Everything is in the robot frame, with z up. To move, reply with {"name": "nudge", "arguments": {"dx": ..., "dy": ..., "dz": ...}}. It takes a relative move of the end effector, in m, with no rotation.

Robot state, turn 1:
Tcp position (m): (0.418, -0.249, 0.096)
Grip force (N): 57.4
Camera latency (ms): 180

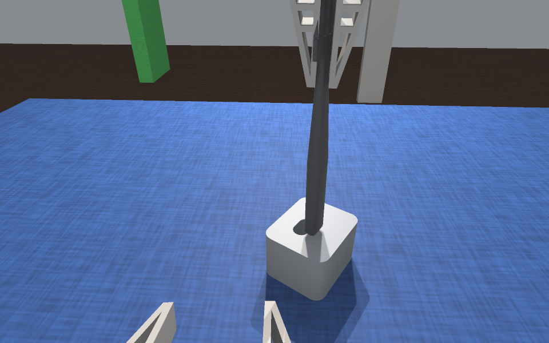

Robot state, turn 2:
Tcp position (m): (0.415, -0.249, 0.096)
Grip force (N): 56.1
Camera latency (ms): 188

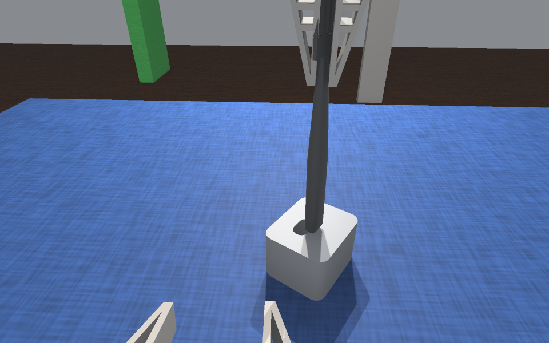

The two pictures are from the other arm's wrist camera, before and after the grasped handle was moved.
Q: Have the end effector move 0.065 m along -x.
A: {"name": "nudge", "arguments": {"dx": -0.065, "dy": 0.000, "dz": 0.000}}
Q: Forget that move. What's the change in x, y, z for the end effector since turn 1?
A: (-0.003, 0.000, 0.000)
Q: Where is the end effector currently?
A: (0.415, -0.249, 0.096)
